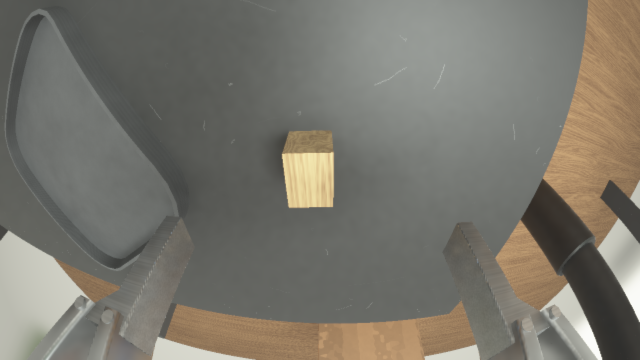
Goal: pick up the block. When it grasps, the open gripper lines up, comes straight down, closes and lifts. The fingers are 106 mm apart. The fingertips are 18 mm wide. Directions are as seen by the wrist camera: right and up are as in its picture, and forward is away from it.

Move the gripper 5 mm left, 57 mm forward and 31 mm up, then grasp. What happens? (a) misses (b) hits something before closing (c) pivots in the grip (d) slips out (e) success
e
